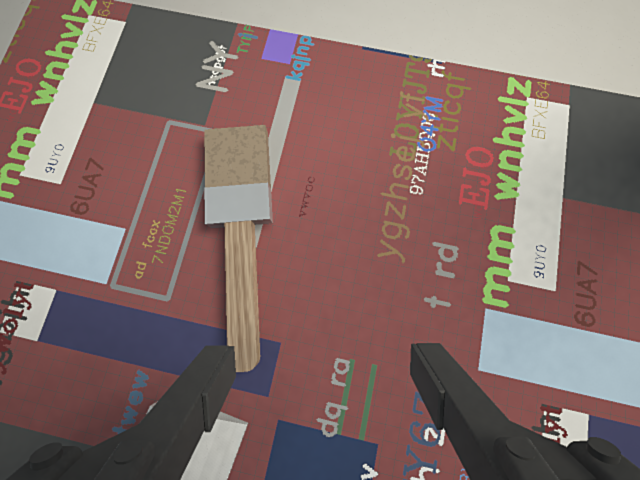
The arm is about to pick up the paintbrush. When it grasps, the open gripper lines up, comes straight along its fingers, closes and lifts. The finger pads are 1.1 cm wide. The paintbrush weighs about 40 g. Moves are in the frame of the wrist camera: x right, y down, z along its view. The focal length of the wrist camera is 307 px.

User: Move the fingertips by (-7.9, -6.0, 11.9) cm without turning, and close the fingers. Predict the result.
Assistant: A finger hits the paintbrush on the way in.
